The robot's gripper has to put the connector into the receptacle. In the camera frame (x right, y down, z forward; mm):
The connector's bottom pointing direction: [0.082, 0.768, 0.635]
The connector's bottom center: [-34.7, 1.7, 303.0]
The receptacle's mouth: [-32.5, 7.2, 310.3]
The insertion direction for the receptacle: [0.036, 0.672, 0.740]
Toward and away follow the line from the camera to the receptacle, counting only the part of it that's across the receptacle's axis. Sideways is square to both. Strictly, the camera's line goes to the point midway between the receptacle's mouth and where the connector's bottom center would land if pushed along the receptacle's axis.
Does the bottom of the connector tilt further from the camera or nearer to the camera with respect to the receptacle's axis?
nearer
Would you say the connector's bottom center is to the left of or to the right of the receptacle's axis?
left
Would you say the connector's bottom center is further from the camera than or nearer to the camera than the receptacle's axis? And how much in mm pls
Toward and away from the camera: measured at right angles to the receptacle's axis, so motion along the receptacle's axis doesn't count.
nearer, 0.4 mm
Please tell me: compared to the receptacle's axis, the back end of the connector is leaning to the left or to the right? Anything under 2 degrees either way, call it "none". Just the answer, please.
none
